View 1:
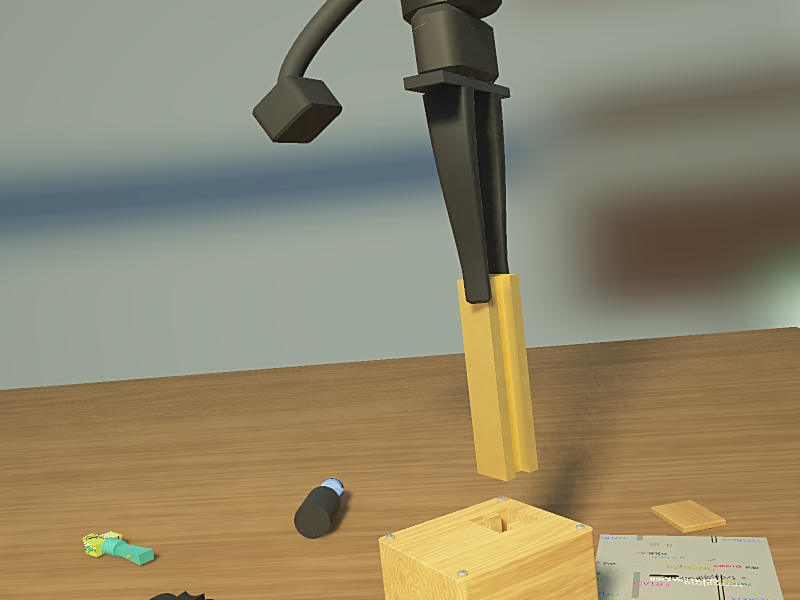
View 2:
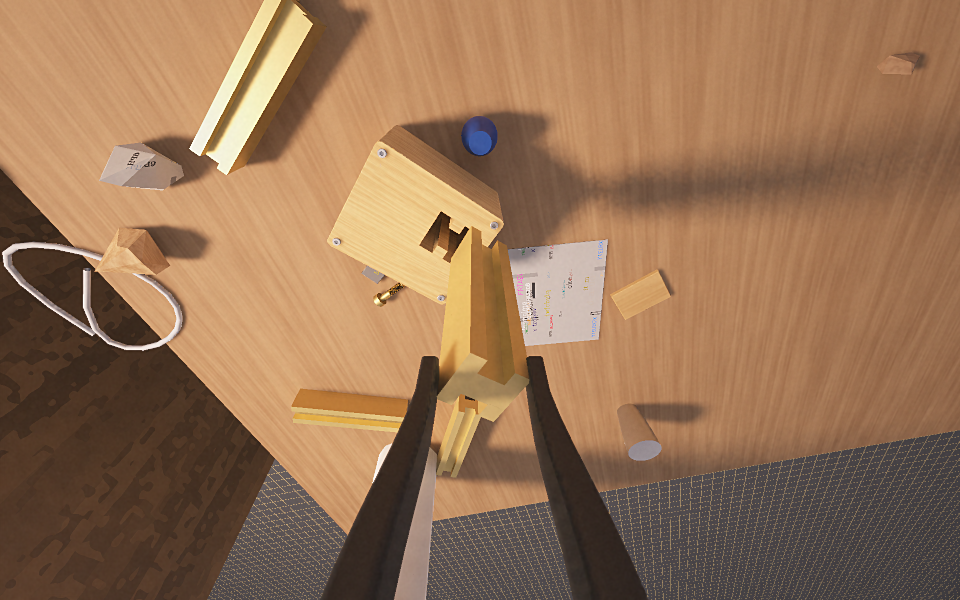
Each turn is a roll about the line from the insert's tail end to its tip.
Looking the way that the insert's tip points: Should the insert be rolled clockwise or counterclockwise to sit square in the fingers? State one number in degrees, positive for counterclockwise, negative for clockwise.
31
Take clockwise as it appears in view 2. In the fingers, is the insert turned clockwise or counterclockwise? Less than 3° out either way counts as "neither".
clockwise
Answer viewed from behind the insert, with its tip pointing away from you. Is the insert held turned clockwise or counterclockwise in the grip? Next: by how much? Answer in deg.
clockwise, 31°
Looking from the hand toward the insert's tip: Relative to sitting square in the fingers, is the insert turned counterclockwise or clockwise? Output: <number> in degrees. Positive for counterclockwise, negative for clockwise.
-31
